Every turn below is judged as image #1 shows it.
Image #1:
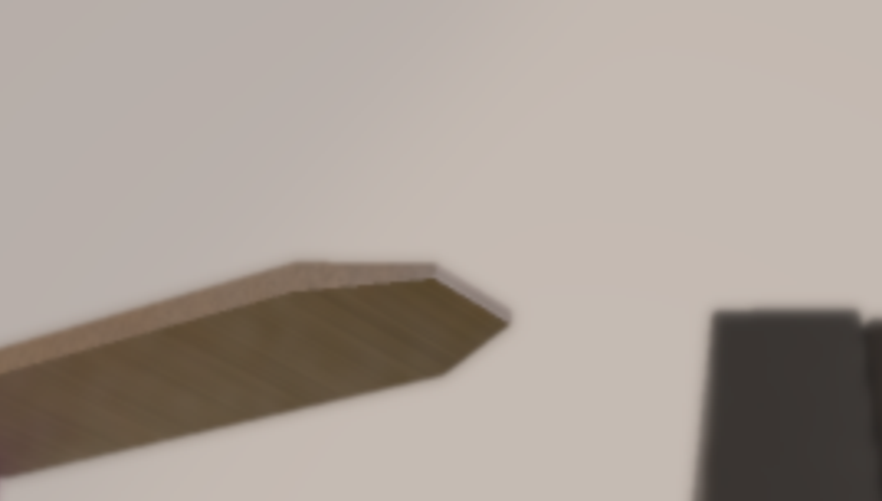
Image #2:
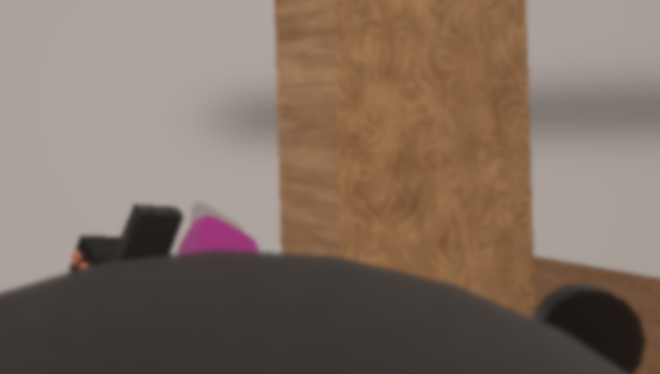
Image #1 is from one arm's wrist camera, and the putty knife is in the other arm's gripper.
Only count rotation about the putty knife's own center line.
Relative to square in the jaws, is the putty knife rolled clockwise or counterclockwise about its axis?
Counterclockwise
